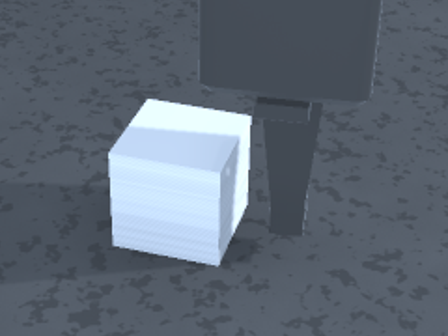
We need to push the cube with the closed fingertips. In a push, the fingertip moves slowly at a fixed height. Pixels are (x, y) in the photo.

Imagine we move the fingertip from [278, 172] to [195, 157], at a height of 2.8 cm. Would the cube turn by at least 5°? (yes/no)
yes

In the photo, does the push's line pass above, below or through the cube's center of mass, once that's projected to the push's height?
Above it

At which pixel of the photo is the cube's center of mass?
[182, 180]

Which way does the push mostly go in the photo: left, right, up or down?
left
